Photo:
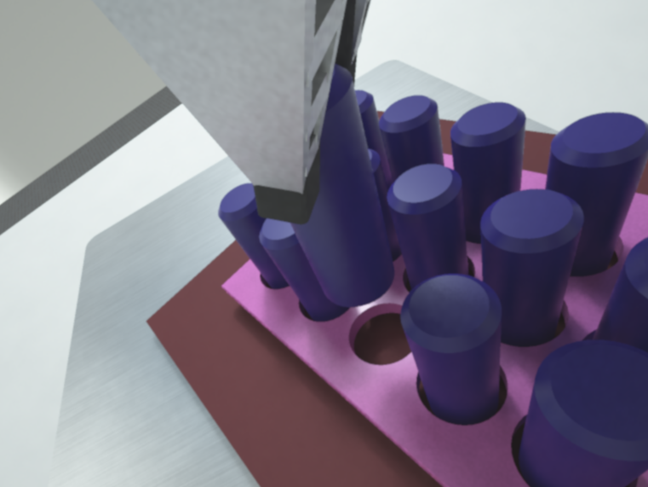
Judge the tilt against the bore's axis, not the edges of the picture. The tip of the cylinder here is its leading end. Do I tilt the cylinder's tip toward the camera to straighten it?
Yes.
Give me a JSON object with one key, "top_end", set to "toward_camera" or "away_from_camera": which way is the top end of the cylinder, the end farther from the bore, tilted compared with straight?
{"top_end": "toward_camera"}
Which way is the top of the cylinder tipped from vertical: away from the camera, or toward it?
toward
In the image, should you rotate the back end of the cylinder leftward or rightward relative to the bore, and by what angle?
Leftward, 2.8°
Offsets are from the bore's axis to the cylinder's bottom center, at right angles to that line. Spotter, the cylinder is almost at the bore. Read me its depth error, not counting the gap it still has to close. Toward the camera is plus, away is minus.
+1.3 mm
